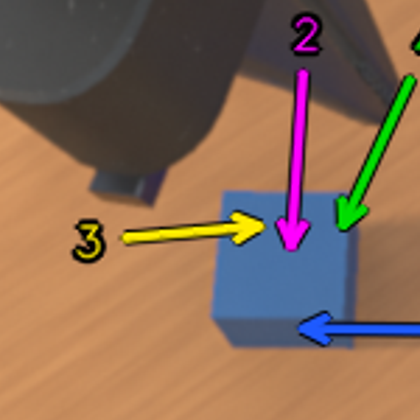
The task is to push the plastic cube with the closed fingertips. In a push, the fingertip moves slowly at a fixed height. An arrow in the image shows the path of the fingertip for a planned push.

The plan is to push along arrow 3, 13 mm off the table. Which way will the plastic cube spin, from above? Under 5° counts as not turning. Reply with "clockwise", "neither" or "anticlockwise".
clockwise
